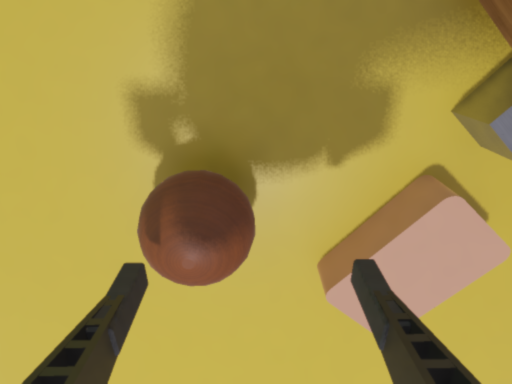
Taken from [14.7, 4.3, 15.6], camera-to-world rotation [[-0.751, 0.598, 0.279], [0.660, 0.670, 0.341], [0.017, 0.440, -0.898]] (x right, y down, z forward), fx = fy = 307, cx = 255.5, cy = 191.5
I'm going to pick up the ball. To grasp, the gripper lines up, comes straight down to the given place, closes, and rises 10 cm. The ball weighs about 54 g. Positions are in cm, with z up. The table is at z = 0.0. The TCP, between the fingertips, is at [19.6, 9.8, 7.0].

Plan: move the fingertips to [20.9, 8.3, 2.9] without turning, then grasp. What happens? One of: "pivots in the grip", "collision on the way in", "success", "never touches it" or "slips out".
success

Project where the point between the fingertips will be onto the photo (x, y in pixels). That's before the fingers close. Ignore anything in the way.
[208, 210]

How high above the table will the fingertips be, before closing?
2.9 cm

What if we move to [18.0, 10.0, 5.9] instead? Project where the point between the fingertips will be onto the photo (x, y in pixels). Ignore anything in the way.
[284, 232]

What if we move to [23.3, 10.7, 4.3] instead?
[205, 285]
